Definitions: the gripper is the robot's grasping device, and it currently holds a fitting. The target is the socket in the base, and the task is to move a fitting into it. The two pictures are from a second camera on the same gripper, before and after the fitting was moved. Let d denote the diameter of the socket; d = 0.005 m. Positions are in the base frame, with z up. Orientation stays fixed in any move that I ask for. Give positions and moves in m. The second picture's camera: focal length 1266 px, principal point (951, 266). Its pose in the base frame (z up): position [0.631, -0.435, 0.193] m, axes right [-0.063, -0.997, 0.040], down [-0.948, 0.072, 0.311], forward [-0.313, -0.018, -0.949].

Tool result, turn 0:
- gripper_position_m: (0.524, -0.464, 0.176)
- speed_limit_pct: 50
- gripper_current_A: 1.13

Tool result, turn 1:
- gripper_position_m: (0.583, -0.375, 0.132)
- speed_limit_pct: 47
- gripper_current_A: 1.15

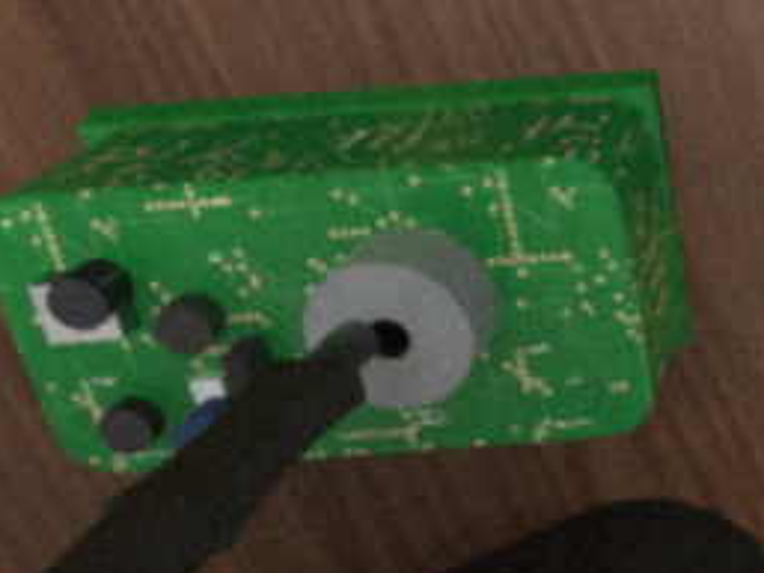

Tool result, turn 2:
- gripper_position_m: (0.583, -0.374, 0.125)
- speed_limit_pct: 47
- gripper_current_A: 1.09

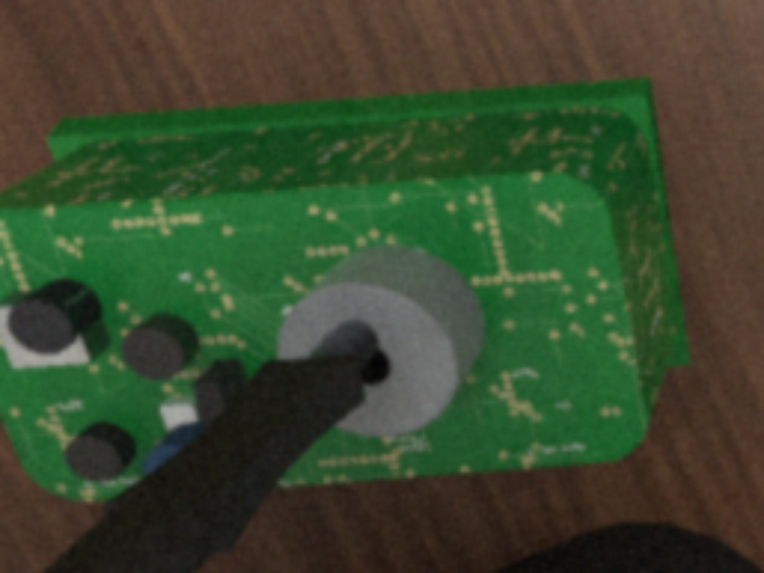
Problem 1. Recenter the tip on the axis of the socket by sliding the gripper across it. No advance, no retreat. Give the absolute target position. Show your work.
Now at (0.583, -0.374, 0.125)
Move by (-0.003, 0.000, 0.000)
x: 0.583 - 0.003 = 0.580
y: -0.374 + 0.000 = -0.374
z: 0.125 + 0.000 = 0.125
=> (0.580, -0.374, 0.125)

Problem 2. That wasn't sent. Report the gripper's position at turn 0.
(0.524, -0.464, 0.176)

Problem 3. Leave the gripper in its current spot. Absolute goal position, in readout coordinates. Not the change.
(0.583, -0.374, 0.125)
